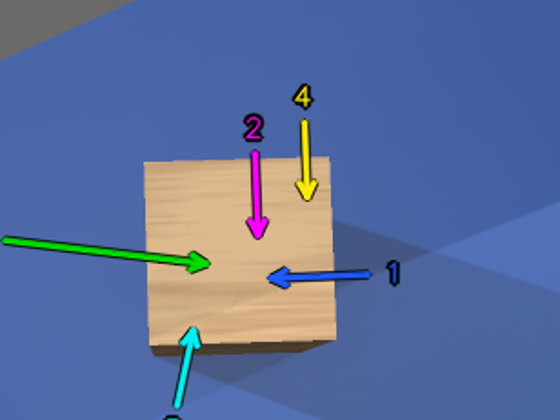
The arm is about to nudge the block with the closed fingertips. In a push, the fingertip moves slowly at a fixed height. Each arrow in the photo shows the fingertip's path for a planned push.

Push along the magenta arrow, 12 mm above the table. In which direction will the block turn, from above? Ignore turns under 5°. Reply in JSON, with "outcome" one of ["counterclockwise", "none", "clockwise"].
{"outcome": "clockwise"}
